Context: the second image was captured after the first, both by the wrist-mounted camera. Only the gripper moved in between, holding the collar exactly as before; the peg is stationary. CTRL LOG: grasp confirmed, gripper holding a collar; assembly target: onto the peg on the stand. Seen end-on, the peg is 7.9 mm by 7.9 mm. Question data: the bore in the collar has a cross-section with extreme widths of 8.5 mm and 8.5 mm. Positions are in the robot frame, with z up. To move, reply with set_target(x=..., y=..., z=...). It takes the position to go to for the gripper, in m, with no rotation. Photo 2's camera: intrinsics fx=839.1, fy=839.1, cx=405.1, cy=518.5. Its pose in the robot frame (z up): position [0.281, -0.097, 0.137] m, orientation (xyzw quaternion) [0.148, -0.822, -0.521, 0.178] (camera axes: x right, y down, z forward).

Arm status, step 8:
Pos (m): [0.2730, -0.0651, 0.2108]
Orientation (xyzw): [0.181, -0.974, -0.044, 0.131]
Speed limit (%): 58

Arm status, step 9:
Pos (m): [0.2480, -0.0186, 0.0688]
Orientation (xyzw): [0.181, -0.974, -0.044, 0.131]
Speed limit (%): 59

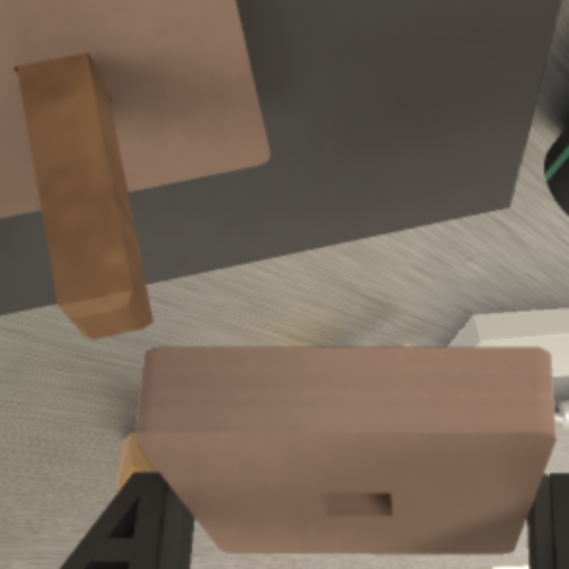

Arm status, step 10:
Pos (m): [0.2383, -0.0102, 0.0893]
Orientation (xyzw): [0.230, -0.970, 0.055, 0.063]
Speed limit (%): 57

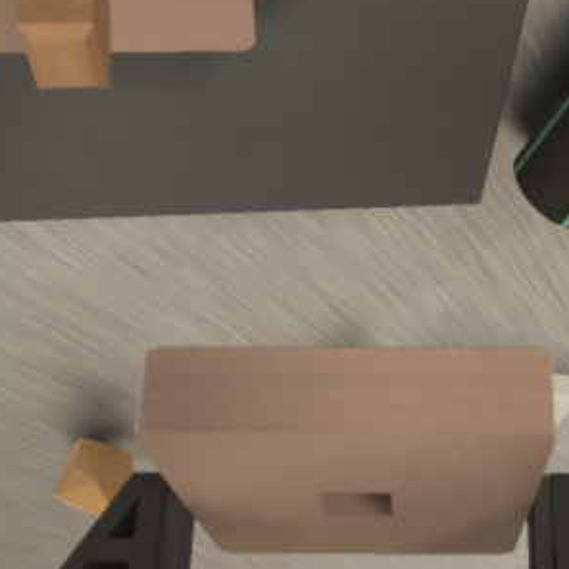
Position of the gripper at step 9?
[0.2480, -0.0186, 0.0688]
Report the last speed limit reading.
57%
